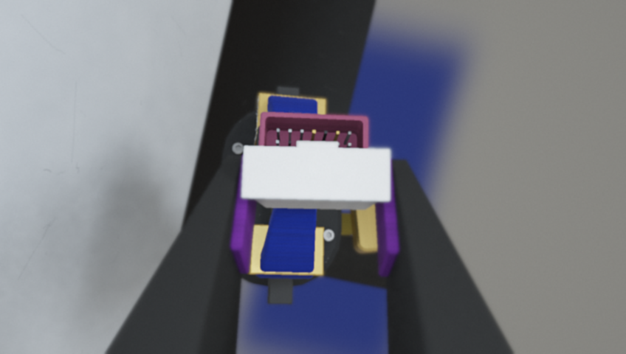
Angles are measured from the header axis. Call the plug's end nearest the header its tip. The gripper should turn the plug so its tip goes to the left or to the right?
So the tip goes to the left.

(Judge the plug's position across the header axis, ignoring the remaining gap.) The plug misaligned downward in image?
Yes

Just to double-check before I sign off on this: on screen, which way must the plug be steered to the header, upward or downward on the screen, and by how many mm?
Upward, 14.5 mm

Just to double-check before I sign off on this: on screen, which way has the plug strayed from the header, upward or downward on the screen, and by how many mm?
Downward, 14.5 mm

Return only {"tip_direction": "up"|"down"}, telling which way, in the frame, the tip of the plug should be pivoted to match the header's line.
{"tip_direction": "down"}

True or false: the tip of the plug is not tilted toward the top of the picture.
False

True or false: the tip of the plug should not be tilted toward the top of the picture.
True
